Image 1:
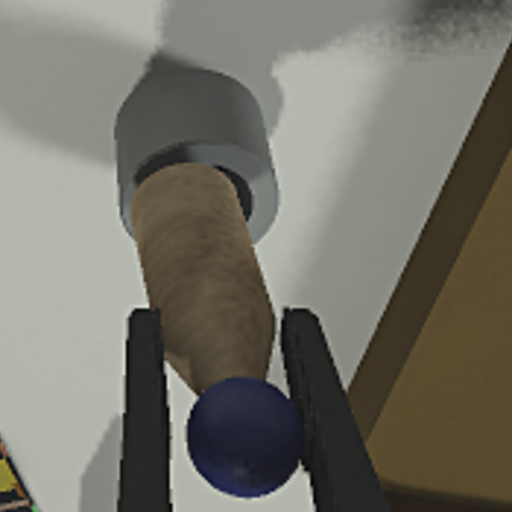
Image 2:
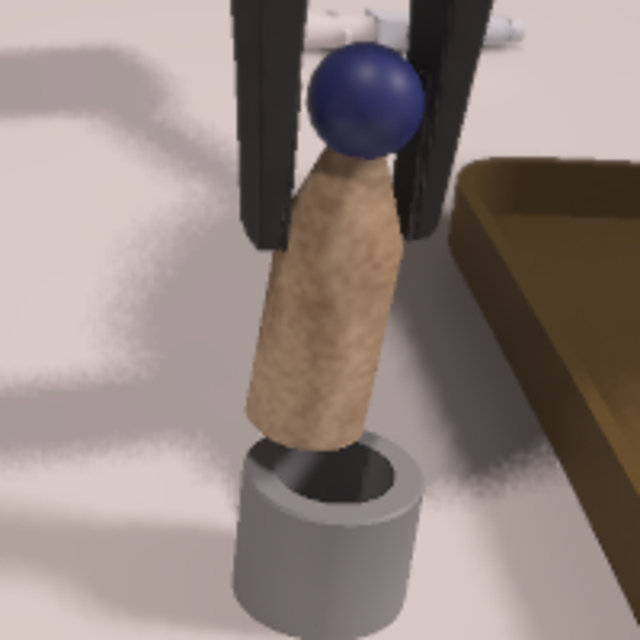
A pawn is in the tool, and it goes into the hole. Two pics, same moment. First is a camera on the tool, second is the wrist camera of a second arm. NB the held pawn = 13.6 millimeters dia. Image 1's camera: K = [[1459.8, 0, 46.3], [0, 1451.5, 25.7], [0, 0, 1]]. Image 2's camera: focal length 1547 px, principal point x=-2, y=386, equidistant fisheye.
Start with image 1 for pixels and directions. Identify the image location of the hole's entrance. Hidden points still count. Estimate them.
x=199, y=205
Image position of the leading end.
x=182, y=203
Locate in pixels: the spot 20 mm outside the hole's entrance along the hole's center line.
x=214, y=313
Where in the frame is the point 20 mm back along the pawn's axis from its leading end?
x=212, y=314
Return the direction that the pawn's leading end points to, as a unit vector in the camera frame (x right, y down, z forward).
[-0.09, -0.53, 0.84]
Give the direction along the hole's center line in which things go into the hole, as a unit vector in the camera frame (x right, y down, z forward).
[0.00, -0.54, 0.84]
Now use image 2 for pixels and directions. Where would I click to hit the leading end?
x=303, y=421
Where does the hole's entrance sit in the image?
x=334, y=469
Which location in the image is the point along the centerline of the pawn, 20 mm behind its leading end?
x=335, y=260
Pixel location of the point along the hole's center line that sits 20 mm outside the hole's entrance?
x=353, y=311
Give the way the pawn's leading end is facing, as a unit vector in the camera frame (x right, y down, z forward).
[-0.08, 0.87, 0.48]
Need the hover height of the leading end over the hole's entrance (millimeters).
4.3
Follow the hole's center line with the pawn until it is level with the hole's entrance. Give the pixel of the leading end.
x=300, y=454
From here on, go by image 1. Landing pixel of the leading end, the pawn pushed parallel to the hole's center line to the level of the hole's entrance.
x=180, y=182
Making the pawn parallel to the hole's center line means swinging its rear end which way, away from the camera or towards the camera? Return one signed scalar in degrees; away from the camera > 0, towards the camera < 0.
-1
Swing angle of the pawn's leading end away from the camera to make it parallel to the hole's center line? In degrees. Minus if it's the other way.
1
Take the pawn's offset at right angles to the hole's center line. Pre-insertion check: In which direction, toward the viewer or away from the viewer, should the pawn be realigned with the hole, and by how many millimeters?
Away from the viewer, 4.3 mm
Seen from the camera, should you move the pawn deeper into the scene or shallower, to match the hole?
Deeper
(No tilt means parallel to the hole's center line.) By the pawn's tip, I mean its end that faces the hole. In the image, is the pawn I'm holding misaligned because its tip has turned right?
No
